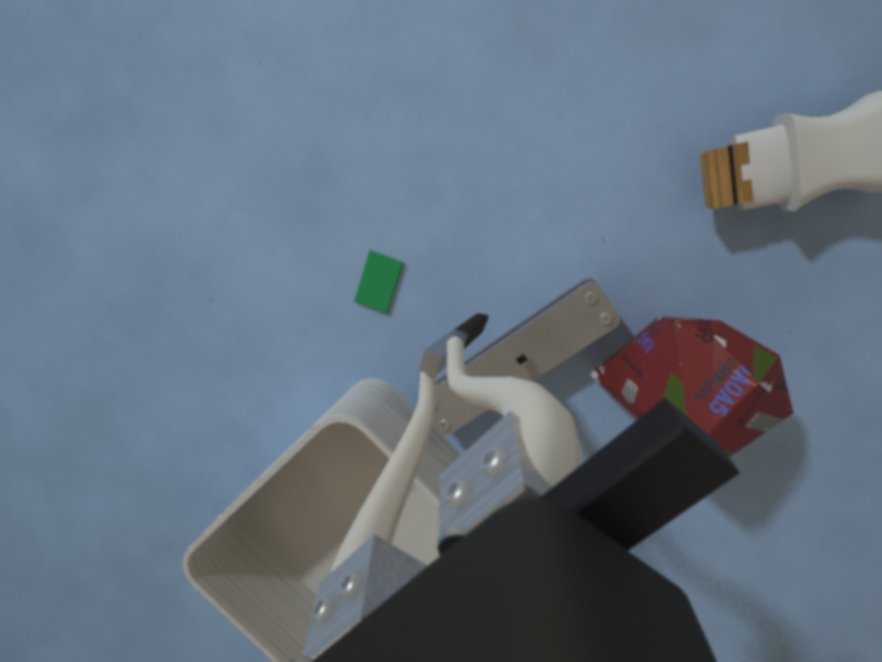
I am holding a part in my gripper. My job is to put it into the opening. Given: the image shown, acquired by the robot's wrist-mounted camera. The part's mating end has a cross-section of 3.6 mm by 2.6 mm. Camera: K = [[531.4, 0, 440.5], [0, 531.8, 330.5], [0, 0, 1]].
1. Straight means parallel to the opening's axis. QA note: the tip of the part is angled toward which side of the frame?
Right
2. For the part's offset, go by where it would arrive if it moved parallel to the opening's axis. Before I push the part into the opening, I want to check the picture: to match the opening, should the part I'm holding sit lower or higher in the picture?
lower
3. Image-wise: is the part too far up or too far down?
Too far up
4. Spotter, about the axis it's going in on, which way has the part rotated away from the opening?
Counterclockwise
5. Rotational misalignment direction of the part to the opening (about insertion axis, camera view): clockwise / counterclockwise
counterclockwise
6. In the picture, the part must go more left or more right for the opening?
More right
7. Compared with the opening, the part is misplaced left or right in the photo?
Left
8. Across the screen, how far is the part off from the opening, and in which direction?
14.5 mm to the left
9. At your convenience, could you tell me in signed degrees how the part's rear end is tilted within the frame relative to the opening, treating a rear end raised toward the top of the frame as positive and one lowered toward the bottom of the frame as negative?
+2.8°
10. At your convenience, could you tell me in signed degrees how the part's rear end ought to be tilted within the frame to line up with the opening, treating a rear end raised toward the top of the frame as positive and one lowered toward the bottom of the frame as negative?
-2.8°
